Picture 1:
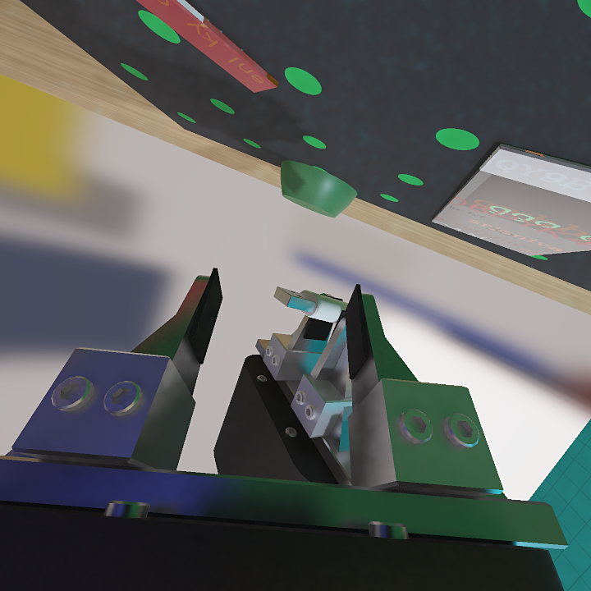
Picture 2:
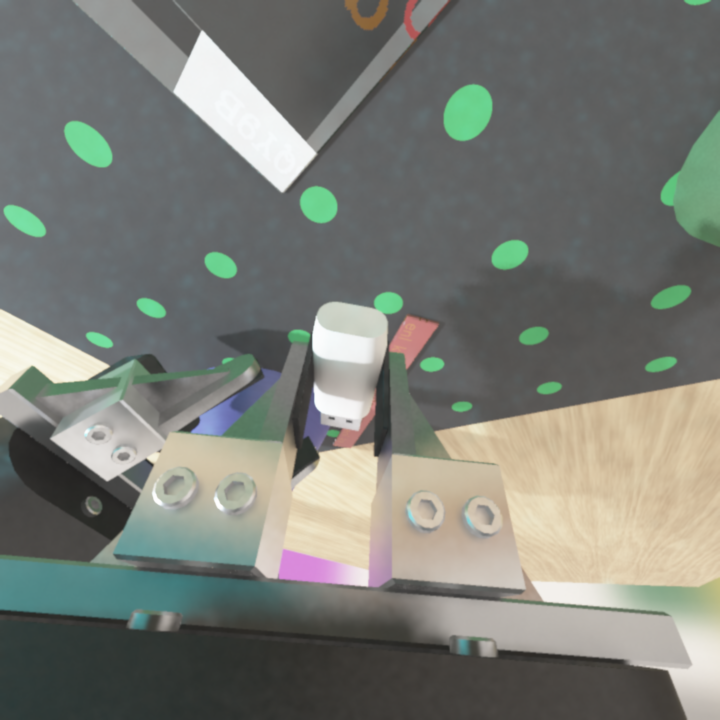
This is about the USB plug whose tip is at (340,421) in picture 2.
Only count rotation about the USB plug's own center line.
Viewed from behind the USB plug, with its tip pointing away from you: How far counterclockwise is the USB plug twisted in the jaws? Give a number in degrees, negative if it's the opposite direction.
-5
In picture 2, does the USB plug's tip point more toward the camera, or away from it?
away
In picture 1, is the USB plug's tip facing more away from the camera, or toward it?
toward
